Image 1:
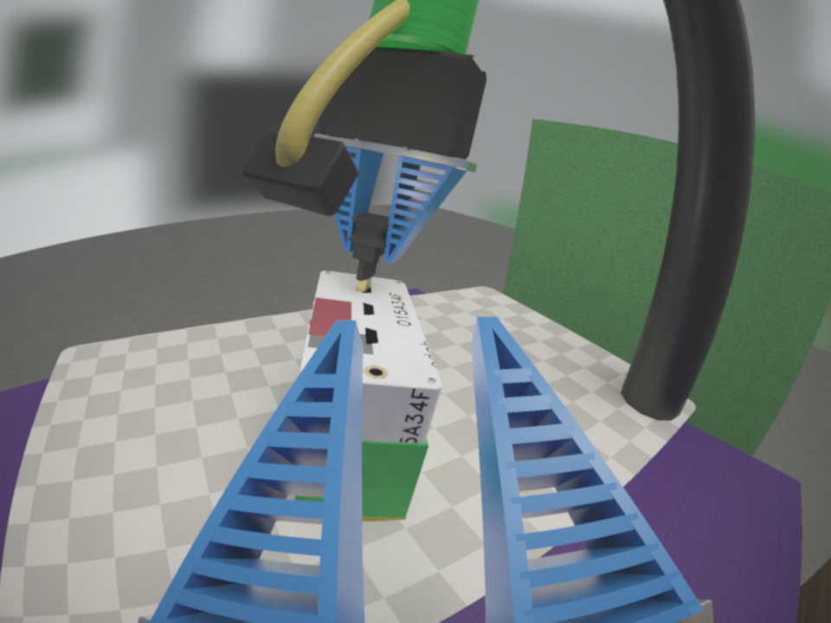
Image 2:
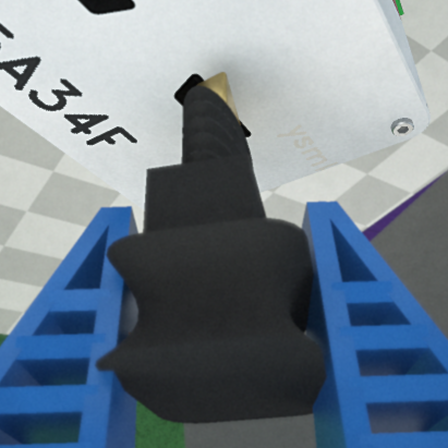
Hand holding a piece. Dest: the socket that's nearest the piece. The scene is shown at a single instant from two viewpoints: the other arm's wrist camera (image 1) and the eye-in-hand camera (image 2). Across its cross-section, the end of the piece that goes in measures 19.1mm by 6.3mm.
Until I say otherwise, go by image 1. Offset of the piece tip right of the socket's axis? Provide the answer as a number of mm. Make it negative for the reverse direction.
-1.9

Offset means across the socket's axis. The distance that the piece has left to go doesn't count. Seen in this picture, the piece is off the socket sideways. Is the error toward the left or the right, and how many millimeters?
Toward the left, 1.9 mm

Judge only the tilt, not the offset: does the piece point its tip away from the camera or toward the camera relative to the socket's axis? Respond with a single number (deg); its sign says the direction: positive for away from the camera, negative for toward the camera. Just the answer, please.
0

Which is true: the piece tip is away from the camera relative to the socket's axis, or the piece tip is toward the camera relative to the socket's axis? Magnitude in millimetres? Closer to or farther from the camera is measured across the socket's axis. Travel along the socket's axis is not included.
toward, 0.3 mm

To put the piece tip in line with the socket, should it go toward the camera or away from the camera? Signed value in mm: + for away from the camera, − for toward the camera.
0.3

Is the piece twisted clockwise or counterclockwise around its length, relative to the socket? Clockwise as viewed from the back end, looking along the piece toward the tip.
clockwise
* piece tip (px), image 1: [363, 288]
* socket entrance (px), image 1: [366, 288]
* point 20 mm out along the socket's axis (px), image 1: [371, 262]
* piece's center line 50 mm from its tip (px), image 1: [376, 219]
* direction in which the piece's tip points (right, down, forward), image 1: [-0.21, 0.90, 0.37]
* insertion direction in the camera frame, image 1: [-0.21, 0.90, 0.38]
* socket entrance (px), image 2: [211, 112]
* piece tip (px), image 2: [219, 109]
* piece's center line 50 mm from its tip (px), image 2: [227, 384]
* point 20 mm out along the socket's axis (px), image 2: [212, 202]
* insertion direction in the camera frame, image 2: [-0.03, -0.82, 0.57]
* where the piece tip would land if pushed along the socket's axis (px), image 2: [219, 108]
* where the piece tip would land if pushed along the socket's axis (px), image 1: [363, 288]

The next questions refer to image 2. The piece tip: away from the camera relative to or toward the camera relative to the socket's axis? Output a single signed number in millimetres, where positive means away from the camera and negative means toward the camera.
-1.1

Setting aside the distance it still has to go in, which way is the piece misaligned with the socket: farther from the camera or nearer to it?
Nearer
